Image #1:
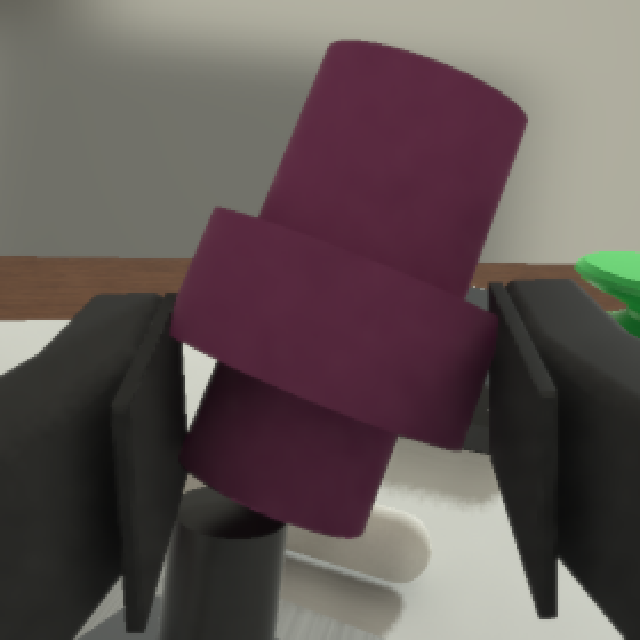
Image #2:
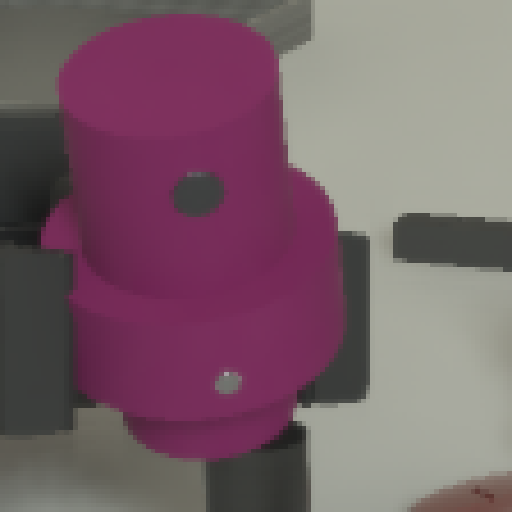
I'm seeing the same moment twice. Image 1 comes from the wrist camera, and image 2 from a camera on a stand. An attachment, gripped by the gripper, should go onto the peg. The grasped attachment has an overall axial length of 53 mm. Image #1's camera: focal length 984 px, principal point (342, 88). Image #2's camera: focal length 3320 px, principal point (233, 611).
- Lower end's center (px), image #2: (210, 405)
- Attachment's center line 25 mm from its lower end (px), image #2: (191, 255)
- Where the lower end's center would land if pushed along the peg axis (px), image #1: (265, 530)
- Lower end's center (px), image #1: (269, 495)
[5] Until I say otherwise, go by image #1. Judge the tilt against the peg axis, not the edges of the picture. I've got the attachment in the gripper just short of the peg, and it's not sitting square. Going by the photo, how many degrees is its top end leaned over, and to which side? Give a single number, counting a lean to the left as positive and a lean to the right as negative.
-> -15.6°
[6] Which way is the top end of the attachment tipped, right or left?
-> It's tipped right.
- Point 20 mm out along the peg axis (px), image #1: (249, 347)
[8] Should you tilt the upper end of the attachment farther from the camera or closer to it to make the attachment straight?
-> closer
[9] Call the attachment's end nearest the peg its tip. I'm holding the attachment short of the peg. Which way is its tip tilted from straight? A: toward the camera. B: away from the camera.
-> A
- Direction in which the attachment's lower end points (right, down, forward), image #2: [0.09, 0.73, 0.67]
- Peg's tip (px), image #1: (230, 510)
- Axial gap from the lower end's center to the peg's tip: 4.1 mm
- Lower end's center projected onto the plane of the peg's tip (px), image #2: (211, 434)
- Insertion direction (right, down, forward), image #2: [0.03, 0.92, 0.38]
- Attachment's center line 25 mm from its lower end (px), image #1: (347, 292)
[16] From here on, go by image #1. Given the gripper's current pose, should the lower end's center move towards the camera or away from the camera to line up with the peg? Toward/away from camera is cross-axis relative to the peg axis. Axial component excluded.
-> Away
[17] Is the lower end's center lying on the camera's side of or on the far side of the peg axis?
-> Camera's side
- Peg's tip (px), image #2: (255, 433)
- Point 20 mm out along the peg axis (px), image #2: (251, 291)
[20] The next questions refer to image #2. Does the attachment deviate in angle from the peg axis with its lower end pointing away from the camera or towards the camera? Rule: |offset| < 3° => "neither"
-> Away
